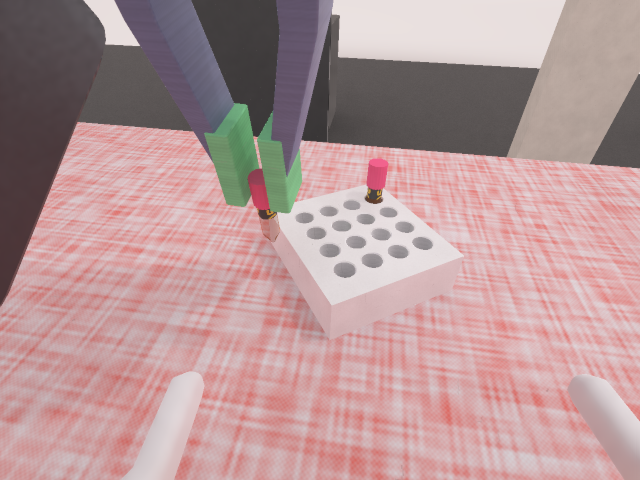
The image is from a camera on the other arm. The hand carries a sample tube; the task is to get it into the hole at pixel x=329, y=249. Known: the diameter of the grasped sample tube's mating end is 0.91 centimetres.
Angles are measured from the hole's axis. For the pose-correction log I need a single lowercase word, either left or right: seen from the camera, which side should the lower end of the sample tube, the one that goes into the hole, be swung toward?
left
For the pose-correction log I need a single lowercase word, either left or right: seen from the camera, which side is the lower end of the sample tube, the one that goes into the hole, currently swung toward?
right
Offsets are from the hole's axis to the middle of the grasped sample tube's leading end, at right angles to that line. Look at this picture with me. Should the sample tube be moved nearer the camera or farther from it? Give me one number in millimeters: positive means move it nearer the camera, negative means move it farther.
+7.7 mm
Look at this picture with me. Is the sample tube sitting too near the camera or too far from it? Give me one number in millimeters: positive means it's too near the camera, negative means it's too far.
-7.7 mm
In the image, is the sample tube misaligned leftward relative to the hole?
Yes
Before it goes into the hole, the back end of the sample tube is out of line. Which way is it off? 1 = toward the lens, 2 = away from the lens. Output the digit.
1
